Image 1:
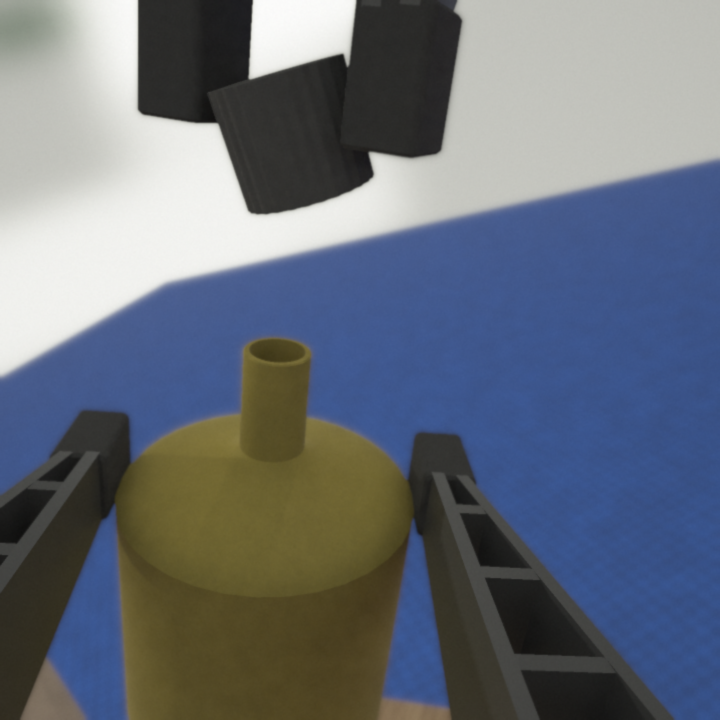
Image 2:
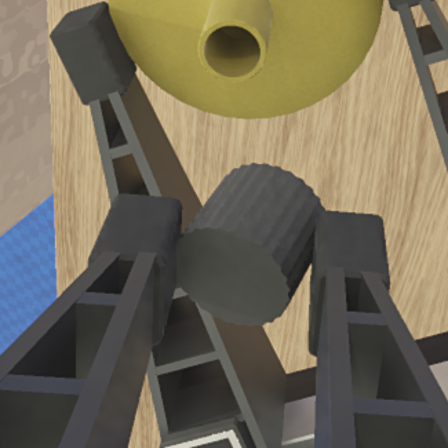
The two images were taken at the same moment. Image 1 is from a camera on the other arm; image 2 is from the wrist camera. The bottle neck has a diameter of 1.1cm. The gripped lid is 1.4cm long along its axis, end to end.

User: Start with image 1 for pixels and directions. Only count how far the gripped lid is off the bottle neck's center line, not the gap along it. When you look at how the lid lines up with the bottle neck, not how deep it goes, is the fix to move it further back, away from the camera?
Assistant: Yes
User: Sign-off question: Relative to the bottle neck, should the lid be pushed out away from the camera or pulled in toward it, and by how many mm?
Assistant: Out away from the camera, 14.0 mm
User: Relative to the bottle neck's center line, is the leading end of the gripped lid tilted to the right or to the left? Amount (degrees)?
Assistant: Right, 21°
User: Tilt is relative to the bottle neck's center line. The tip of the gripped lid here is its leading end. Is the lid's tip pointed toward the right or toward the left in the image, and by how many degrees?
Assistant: Toward the right, 21°
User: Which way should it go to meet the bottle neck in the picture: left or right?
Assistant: Left
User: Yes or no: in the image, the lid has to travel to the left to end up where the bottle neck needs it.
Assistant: Yes
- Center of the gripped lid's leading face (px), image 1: [310, 192]
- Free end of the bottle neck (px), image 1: [277, 350]
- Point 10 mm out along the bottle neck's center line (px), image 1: [281, 290]
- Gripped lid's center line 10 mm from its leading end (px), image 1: [286, 108]
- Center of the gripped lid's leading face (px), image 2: [272, 211]
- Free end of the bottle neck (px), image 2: [232, 51]
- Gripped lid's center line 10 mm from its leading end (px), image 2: [242, 258]
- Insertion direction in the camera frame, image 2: [-0.03, -0.44, 0.90]
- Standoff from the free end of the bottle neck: 28.1 mm
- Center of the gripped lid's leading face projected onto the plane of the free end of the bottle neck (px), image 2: [282, 119]
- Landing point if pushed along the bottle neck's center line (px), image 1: [296, 392]
